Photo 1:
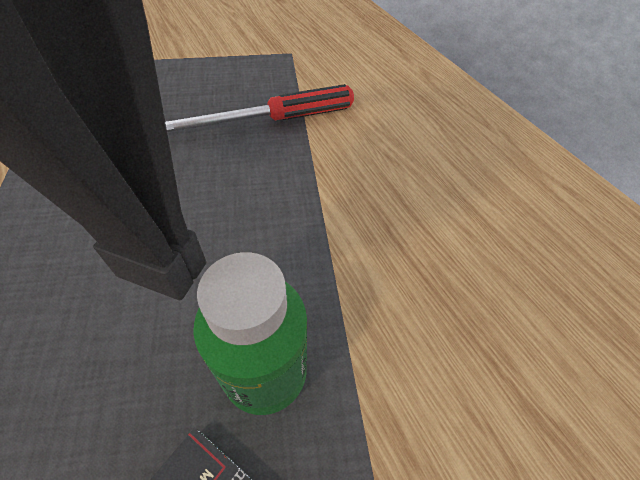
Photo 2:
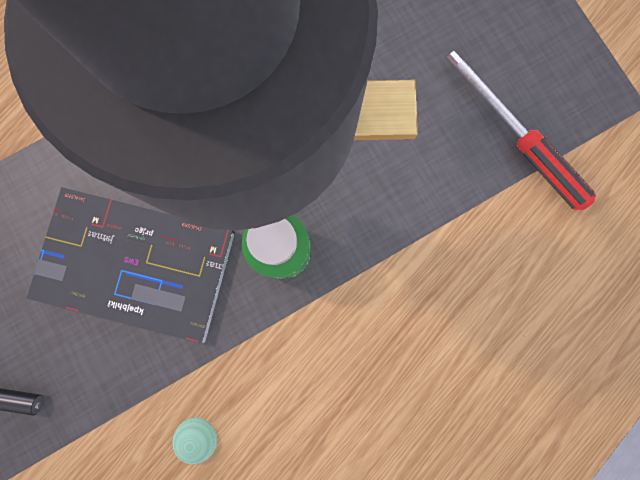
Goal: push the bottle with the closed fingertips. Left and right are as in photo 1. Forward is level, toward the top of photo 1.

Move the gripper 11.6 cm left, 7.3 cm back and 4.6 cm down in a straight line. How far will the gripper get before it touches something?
All the way
